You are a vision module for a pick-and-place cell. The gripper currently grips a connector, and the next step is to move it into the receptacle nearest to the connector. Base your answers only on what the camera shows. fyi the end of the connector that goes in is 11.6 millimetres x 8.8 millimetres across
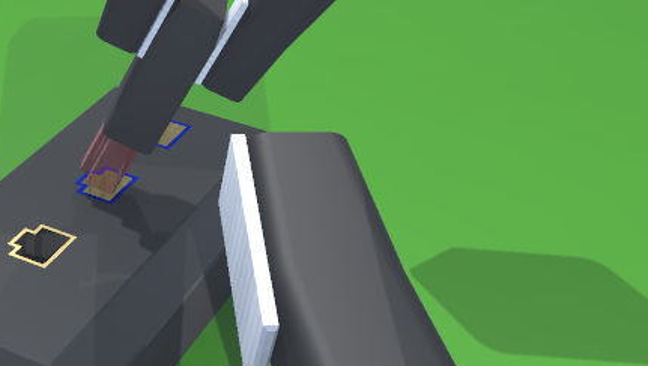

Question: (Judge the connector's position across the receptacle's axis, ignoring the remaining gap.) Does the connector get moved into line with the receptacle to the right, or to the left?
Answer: right

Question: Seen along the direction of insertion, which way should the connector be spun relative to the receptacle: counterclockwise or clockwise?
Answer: It should be spun clockwise.

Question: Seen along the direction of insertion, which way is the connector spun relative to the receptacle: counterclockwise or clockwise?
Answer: It's spun counterclockwise.

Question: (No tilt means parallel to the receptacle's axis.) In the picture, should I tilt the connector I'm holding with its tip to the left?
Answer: No

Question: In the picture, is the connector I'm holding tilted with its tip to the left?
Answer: Yes

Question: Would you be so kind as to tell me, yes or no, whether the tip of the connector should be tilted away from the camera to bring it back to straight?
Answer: No

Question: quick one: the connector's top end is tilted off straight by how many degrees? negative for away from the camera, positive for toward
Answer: +8°

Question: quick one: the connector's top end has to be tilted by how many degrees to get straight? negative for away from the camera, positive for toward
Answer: -8°

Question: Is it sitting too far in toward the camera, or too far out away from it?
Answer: Too far in toward the camera

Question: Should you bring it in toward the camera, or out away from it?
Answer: Out away from it
